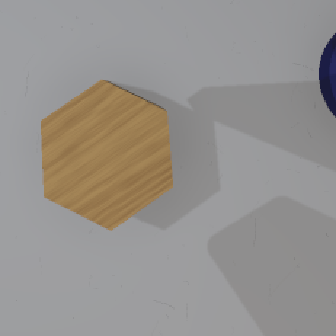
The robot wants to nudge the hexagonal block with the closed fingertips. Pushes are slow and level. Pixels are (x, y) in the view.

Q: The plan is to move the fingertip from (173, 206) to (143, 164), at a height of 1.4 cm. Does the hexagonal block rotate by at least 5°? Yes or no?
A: Yes
